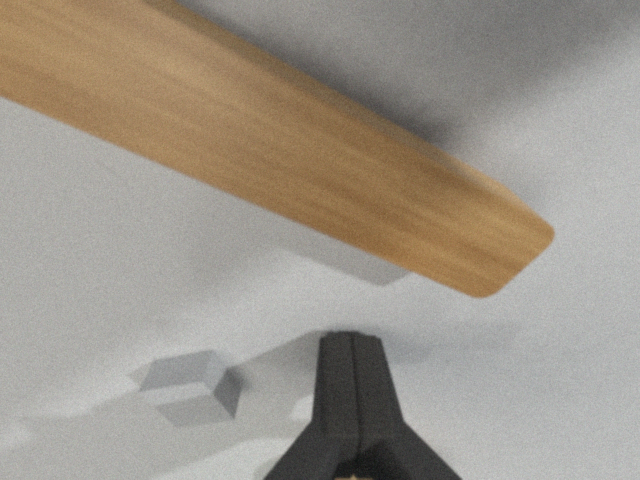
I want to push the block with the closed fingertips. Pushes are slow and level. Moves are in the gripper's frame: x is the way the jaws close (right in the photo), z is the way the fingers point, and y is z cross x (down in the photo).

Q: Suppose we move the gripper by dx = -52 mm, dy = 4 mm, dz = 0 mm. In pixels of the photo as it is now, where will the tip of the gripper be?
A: [198, 364]

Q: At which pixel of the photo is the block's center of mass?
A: [194, 389]

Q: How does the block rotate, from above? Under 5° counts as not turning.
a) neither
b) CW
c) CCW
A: c
